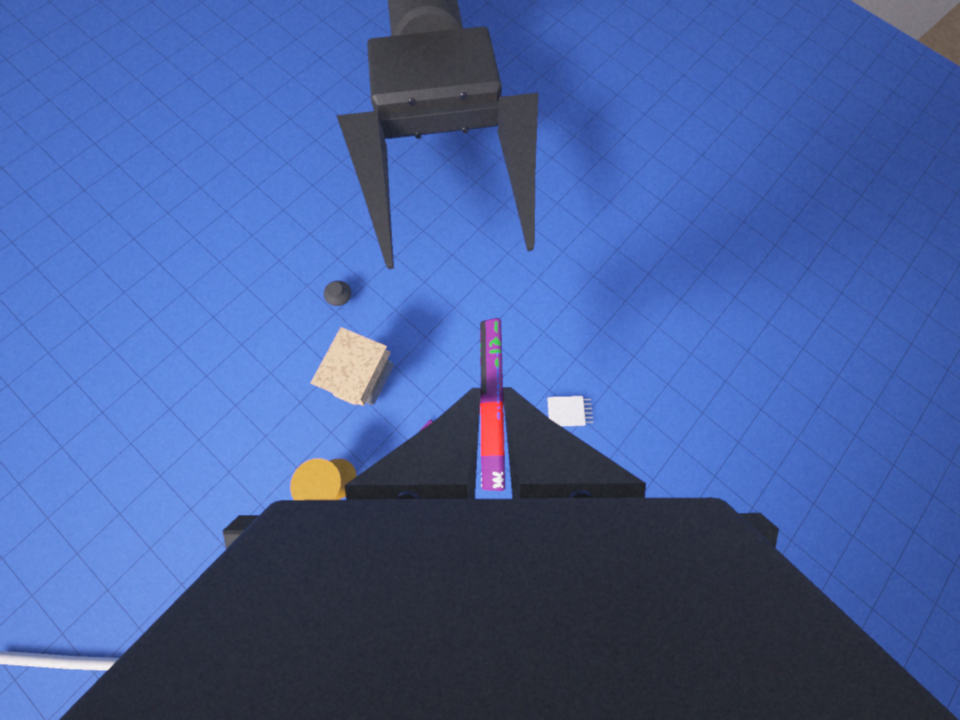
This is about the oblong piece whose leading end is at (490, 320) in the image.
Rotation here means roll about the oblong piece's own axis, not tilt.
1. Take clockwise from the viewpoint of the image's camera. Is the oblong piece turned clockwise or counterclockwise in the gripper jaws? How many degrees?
29° counterclockwise
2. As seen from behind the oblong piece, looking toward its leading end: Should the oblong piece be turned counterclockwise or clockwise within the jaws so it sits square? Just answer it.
Clockwise
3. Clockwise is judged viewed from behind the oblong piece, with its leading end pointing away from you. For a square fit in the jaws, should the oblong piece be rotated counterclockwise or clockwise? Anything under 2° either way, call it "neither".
Clockwise
